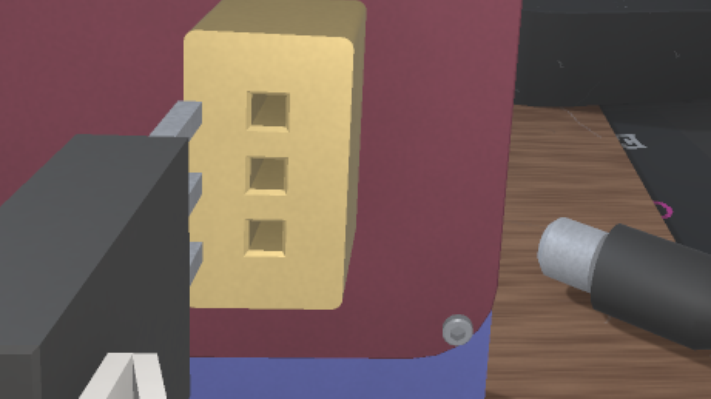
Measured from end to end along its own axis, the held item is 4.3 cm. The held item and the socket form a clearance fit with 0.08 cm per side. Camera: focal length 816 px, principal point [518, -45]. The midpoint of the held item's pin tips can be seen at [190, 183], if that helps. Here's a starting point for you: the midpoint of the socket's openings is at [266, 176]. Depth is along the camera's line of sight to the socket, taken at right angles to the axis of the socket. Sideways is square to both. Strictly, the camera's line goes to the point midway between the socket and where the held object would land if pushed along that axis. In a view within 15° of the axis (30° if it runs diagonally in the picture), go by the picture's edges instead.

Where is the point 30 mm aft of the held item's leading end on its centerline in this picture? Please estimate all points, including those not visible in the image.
[62, 386]
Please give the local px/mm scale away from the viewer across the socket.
8.0
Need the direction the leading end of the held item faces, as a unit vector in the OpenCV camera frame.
[-0.09, -0.20, 0.98]
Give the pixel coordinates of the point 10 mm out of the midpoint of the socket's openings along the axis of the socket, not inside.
[246, 220]
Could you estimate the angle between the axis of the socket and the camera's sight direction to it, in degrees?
28°
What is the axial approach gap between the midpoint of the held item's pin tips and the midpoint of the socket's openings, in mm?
8.4 mm
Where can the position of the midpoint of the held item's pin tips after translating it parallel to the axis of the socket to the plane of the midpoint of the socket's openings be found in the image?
[212, 148]
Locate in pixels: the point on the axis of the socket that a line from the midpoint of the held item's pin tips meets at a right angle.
[250, 212]
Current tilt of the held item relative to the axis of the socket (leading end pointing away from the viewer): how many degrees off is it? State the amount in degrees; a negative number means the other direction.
0
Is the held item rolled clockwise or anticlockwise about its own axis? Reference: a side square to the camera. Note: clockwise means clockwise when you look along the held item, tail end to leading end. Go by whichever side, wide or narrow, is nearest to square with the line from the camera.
anticlockwise
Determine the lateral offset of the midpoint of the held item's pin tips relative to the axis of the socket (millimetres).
7.0 mm
